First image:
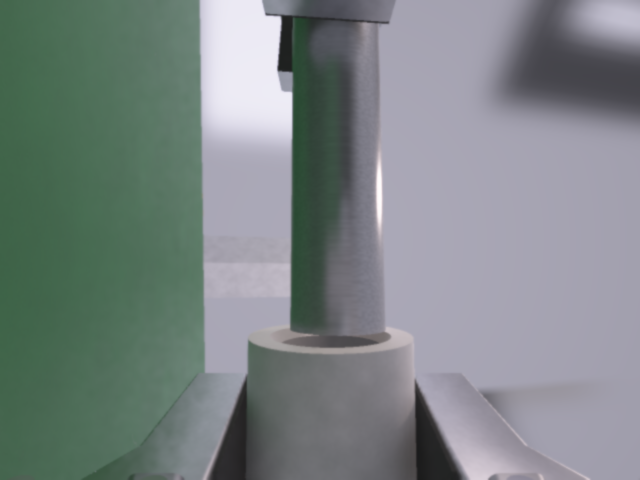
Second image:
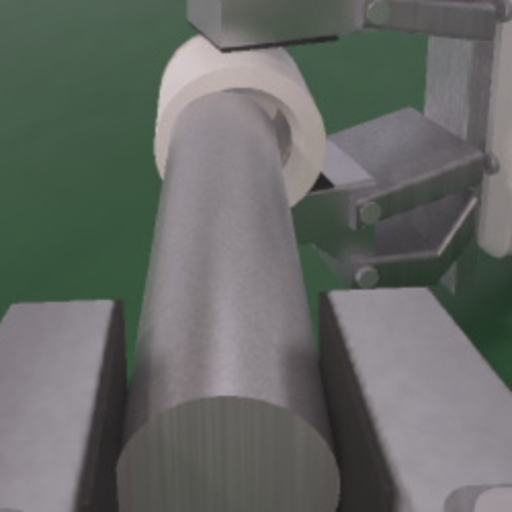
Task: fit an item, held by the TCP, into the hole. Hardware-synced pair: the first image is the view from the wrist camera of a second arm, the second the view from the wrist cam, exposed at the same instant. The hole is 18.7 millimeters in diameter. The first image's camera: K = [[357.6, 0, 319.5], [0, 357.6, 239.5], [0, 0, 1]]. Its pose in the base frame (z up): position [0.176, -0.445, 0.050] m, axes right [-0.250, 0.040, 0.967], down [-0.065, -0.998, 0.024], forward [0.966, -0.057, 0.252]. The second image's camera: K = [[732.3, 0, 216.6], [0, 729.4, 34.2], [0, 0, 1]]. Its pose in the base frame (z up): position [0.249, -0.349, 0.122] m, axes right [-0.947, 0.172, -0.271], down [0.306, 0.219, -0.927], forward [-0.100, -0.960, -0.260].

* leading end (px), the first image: (337, 328)
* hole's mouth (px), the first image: (330, 334)
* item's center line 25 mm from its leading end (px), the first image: (336, 202)
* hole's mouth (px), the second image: (240, 147)
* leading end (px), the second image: (223, 141)
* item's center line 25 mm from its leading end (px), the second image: (224, 213)
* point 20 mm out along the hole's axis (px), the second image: (249, 203)
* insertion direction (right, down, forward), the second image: [-0.04, -0.26, 0.96]
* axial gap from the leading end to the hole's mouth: 0.5 mm
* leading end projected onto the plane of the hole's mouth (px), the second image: (223, 140)
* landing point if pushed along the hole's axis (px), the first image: (337, 331)
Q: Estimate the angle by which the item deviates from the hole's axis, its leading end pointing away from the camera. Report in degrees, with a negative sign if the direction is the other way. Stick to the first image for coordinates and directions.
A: -2
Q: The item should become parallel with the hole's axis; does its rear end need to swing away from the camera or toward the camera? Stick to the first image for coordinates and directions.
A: toward
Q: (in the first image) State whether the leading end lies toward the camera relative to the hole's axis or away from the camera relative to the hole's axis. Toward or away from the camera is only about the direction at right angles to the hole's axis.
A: away
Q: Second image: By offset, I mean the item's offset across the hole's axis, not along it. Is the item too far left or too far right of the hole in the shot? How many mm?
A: Left, 2.8 mm
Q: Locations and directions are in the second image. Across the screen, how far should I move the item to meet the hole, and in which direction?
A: 2.8 mm to the right
